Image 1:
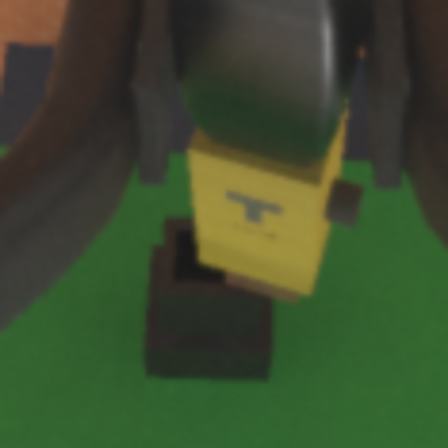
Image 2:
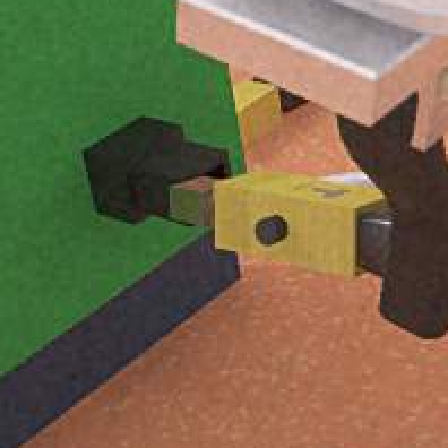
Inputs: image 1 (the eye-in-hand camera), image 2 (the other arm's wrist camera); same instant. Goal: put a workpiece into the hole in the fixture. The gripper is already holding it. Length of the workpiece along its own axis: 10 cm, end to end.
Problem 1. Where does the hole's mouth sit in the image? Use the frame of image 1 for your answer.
[212, 255]
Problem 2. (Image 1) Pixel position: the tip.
[268, 270]
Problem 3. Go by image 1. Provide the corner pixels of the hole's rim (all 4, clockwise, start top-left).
[176, 229], [250, 232], [249, 282], [173, 279]
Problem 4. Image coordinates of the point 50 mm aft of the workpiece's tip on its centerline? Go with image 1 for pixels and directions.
[270, 73]
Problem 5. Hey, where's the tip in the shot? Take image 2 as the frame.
[185, 197]
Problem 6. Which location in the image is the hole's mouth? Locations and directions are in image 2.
[210, 188]
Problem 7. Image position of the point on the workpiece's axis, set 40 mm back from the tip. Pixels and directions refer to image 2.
[368, 233]
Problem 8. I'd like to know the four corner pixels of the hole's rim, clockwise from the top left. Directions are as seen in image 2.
[190, 184], [223, 162], [229, 192], [196, 215]
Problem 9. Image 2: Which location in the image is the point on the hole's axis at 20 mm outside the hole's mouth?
[292, 210]
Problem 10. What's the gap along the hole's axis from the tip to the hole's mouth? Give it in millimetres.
0.6 mm
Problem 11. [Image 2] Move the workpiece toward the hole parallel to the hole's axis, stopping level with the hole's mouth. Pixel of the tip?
[183, 196]
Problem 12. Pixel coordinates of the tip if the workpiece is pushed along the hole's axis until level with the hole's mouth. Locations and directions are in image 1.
[268, 272]
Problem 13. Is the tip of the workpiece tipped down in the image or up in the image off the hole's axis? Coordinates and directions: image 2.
down
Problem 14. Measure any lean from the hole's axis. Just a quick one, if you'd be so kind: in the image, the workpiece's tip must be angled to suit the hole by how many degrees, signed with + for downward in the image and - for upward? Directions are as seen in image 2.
-3.5°
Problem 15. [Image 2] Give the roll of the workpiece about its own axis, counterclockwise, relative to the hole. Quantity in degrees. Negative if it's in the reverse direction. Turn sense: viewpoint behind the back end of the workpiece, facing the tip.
-16.0
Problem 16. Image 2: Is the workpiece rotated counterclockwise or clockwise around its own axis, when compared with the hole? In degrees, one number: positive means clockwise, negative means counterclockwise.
16.0
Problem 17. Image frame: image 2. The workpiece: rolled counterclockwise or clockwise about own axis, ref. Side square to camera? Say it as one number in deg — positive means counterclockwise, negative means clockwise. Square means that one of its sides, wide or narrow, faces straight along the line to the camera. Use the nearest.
18.7
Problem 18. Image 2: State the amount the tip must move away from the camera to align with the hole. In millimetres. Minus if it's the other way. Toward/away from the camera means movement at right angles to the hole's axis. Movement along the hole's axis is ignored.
6.7
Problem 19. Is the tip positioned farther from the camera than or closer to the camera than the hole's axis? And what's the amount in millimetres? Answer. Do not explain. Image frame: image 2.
closer, 6.7 mm
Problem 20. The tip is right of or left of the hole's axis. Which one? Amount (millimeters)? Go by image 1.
right, 7.1 mm
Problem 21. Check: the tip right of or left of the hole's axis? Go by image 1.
right
